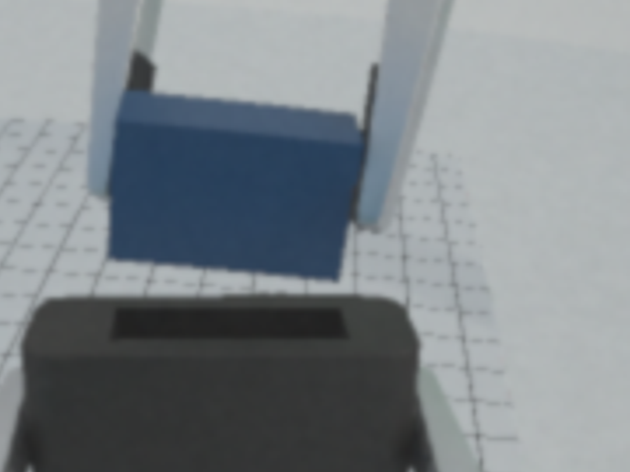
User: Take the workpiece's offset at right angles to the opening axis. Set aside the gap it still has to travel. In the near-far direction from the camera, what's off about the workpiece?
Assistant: It's too far from the camera.

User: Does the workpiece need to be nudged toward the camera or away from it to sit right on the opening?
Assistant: Toward it

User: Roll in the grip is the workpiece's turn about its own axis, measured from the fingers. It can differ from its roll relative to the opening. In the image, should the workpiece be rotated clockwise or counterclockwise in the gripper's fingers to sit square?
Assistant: clockwise

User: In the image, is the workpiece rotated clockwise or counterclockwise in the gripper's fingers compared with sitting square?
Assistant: counterclockwise

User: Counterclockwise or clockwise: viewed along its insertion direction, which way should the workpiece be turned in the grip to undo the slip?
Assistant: It should be turned clockwise in the grip.

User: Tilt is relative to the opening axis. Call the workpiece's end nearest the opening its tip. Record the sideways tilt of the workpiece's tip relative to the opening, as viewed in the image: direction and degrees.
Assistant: Left, 6°

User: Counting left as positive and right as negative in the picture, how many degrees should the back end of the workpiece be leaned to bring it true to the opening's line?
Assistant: 6°

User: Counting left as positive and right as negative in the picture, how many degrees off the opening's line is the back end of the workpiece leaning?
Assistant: -6°

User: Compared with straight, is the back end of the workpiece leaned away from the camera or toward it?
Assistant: Toward the camera

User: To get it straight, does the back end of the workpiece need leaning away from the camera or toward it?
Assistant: Away from the camera

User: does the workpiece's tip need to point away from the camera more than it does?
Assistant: no
